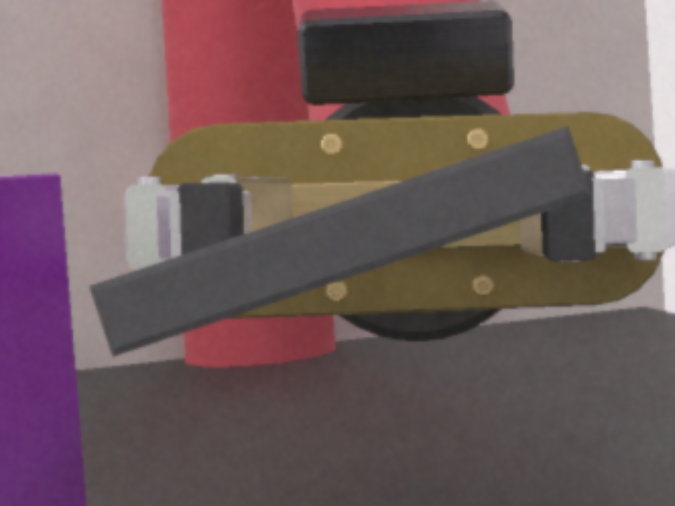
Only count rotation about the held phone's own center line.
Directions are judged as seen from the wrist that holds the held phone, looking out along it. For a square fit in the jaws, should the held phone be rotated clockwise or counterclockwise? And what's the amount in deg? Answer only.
counterclockwise, 17 deg
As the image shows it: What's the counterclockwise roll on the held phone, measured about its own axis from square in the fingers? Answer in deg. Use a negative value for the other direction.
17
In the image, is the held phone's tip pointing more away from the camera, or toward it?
toward
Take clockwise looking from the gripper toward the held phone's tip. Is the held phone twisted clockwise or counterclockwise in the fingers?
clockwise
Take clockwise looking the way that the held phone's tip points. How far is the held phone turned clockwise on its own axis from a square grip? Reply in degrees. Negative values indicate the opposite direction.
17
